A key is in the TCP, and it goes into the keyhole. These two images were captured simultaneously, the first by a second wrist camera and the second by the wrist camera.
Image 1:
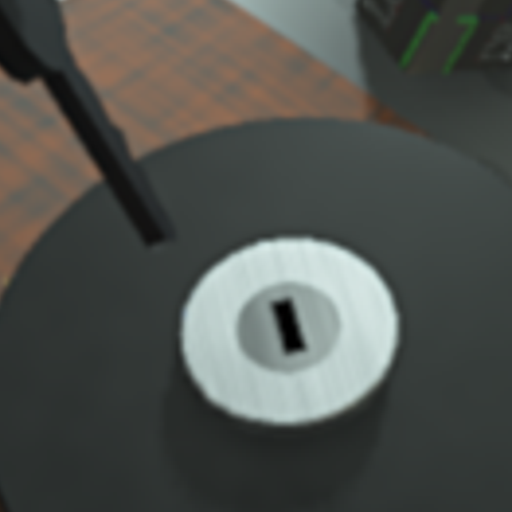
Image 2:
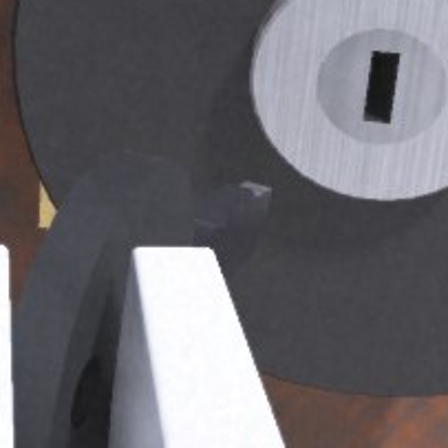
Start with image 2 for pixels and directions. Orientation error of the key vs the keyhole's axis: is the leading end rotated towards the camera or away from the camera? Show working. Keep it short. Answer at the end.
Leading end at [257, 197]
30 mm back along its center line: [145, 301]
If it were straight, that would be at [252, 423]
The difference has a component of 105.9 px towards the camera
At about 12.9 px/mm, that's 105.9 / 12.9 = 8.2 mm
Its back end leans asin(8.2 / 30) = 16° that way, so its leading end points away from the camera
Final answer: Away
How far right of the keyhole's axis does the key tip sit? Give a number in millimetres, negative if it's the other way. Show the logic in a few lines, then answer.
Leading end at [257, 197], keyhole at [381, 87]
Gap along the axis ≈ 25.8 mm
Pushed straight in, it lands at [259, 82]
Its miss has a component of 120.5 px left
Scale that way ≈ 9.18 px/mm
Offset = 120.5 / 9.18 = 13.1 mm
Final answer: -13.1
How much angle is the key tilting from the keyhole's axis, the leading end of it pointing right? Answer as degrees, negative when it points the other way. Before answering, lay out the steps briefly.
Leading end at [257, 197]
30 mm back along its center line: [145, 301]
If it were straight, that would be at [252, 423]
The difference has a component of 94.2 px left
At about 14.86 px/mm, that's 94.2 / 14.86 = 6.3 mm
Its back end leans asin(6.3 / 30) = 12° that way, so its leading end points right
Final answer: 12
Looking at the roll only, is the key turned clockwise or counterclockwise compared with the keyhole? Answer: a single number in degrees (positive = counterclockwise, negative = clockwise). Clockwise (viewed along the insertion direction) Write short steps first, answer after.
Across its leading end, its midline runs from [244, 193] to [269, 200]
Matched to the keyhole, that would run from [244, 194] to [269, 200]
So it's rolled about 2° clockwise
Final answer: -2
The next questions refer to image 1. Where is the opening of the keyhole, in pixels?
[288, 326]
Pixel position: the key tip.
[166, 239]
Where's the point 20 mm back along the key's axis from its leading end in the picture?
[81, 102]
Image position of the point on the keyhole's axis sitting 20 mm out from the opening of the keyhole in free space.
[282, 235]
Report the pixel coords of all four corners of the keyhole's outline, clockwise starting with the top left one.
[269, 302], [291, 297], [307, 350], [284, 356]
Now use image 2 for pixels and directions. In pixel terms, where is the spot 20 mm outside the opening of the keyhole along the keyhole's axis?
[400, 175]
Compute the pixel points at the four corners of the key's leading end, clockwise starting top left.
[247, 181], [271, 188], [267, 213], [242, 206]
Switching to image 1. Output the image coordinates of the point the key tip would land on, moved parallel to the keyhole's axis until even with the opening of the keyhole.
[191, 356]
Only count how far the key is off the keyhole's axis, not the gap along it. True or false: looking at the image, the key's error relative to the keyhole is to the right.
False
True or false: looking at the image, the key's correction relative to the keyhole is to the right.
True
